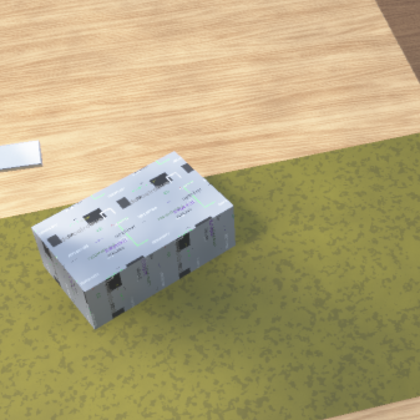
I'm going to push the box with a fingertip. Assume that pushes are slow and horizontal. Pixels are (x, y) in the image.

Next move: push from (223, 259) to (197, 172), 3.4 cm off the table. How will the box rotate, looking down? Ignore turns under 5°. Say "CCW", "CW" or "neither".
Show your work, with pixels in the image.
In the image, it goes mostly up.
The center of mass is at (136, 236). Projected to the push's height, it's at (134, 227).
The push's line passes right of the center of mass.
Pushing up, right of the center of mass, turns it counterclockwise.
Answer: CCW
